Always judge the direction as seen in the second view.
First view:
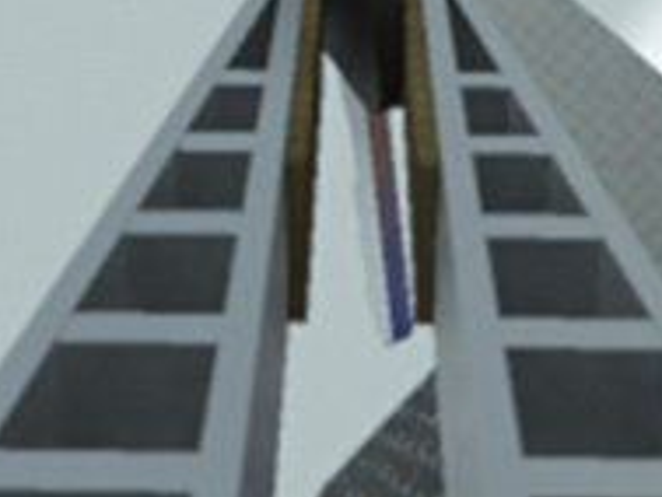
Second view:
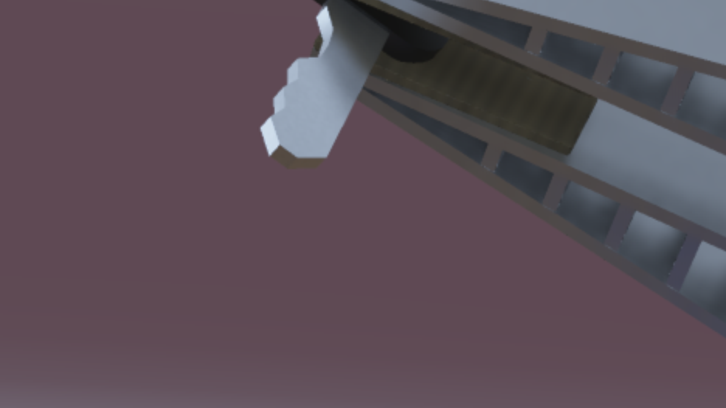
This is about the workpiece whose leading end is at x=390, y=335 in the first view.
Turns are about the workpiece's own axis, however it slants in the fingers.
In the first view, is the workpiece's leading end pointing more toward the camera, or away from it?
away
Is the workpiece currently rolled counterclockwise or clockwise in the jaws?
clockwise
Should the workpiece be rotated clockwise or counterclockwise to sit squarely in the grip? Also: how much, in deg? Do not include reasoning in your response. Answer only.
counterclockwise, 19°
